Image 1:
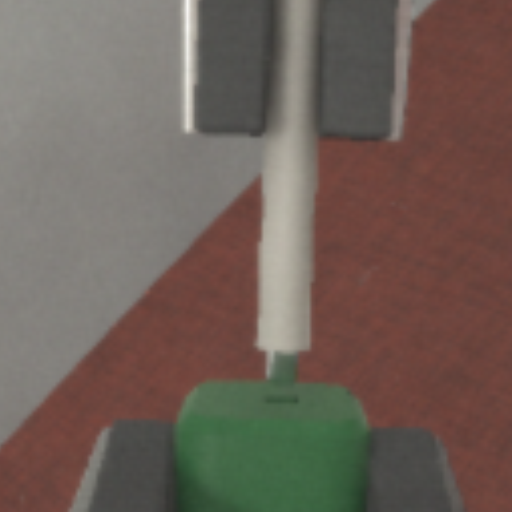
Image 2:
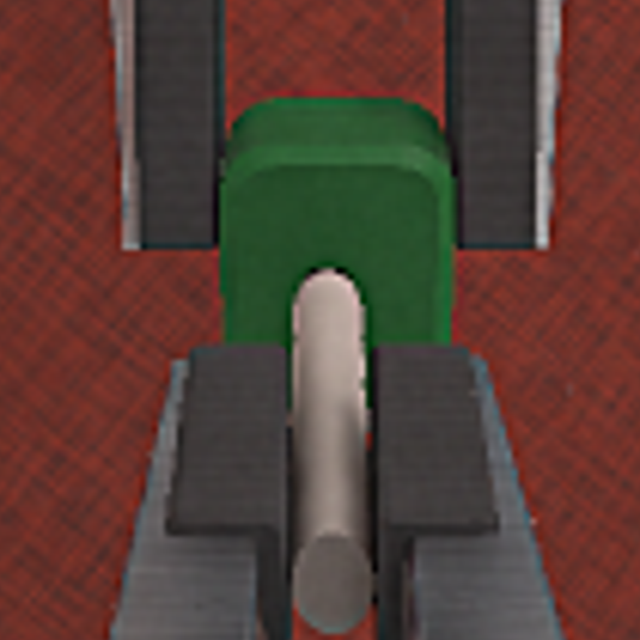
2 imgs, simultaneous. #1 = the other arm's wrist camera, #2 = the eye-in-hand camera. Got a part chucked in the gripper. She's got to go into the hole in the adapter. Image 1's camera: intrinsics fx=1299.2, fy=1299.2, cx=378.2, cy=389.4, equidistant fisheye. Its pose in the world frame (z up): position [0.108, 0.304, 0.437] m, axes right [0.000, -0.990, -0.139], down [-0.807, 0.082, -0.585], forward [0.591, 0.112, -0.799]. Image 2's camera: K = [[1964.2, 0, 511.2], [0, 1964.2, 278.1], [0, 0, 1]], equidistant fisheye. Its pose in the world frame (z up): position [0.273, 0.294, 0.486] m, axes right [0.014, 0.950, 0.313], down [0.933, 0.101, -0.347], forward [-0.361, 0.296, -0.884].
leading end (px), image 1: x=282, y=382
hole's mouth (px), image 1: x=281, y=400
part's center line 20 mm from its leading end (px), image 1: x=287, y=223
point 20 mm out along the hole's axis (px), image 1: x=287, y=241
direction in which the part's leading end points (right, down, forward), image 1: [-0.05, 0.99, 0.16]
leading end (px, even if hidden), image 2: x=327, y=298
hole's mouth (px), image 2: x=327, y=289
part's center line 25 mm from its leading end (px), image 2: x=329, y=414
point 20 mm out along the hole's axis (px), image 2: x=328, y=377
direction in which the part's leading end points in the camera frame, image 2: [-0.09, -0.39, 0.92]
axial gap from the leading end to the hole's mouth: 2.2 mm
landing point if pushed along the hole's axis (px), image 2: x=327, y=289
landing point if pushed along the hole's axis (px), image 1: x=281, y=400
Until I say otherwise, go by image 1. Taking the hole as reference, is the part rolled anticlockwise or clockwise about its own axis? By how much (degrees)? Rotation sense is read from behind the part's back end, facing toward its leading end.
Can't tell exactly from this view: probably between 12.0° clockwise and 28.0° anticlockwise. I'd look again from closer, or from another side.
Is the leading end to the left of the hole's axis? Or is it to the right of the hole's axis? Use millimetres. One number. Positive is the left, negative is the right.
0.0
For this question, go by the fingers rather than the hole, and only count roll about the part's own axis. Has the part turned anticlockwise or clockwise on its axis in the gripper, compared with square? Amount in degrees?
Can't tell exactly from this view: somewhere between 13.0° clockwise and 27.0° anticlockwise. I'd look again from closer, or from another side.
